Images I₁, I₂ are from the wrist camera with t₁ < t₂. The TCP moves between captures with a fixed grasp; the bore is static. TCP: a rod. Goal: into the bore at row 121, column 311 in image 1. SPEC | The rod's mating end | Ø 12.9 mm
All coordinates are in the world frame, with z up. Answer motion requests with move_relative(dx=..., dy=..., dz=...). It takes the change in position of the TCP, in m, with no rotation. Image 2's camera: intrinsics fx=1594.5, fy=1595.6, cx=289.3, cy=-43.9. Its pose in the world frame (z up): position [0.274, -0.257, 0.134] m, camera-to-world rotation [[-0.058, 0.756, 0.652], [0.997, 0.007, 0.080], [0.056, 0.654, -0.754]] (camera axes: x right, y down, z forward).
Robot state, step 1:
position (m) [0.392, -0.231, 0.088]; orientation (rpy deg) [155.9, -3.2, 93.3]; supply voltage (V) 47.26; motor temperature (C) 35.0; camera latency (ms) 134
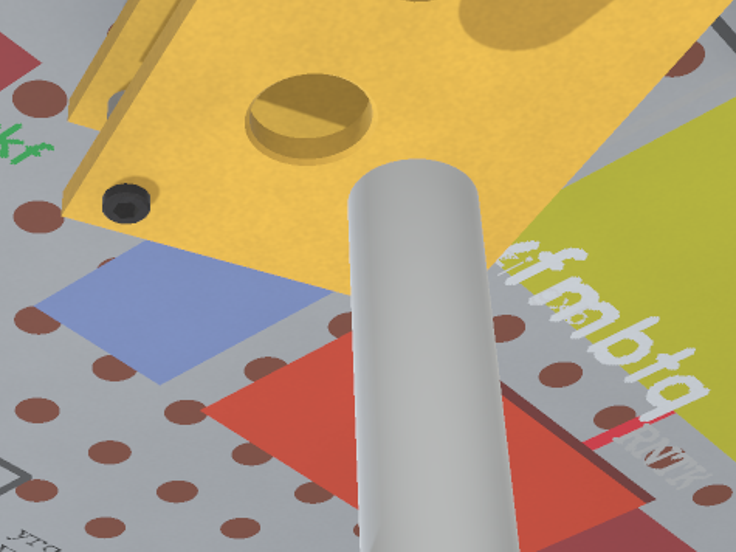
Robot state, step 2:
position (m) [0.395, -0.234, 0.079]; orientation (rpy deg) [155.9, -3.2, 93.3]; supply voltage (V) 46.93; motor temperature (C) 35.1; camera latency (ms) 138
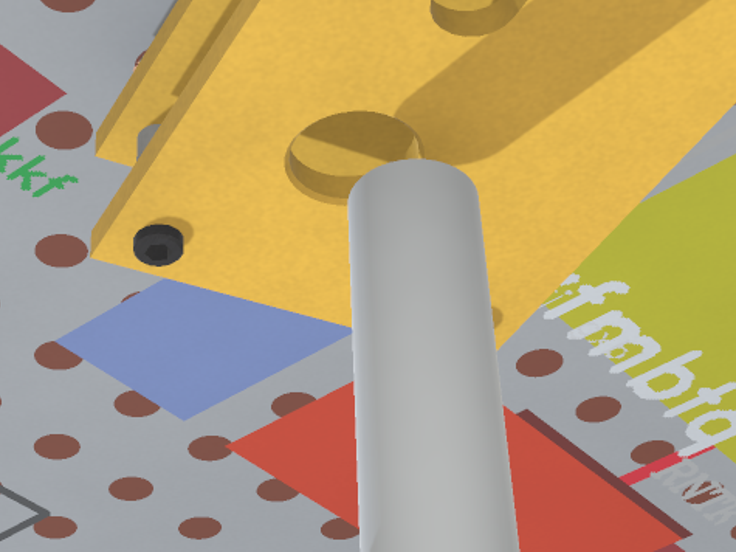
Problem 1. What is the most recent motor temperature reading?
35.1 C

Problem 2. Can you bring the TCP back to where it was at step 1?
move_relative(dx=-0.003, dy=0.003, dz=0.009)
